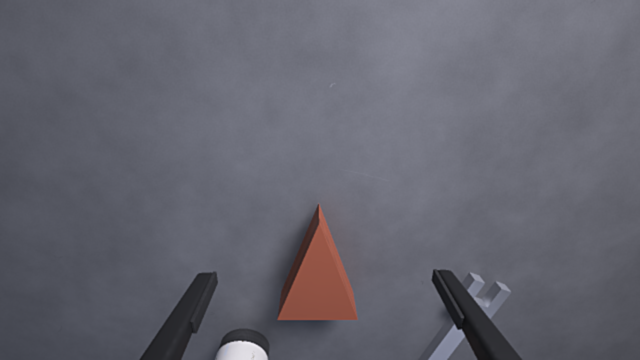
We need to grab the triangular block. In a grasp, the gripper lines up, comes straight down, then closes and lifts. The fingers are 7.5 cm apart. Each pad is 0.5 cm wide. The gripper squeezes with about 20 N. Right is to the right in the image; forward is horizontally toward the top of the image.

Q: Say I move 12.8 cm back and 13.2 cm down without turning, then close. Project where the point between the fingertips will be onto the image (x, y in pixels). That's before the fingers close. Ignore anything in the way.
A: [318, 293]

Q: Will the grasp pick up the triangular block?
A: Yes

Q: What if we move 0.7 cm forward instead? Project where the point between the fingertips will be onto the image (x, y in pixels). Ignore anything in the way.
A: [325, 257]

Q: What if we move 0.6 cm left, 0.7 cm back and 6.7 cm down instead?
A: [310, 206]

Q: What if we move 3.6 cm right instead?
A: [426, 274]

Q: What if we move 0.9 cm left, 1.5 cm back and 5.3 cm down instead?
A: [304, 231]

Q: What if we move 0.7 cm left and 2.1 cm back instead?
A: [306, 322]

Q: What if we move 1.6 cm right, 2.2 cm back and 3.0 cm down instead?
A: [356, 272]

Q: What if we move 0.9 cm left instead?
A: [300, 275]
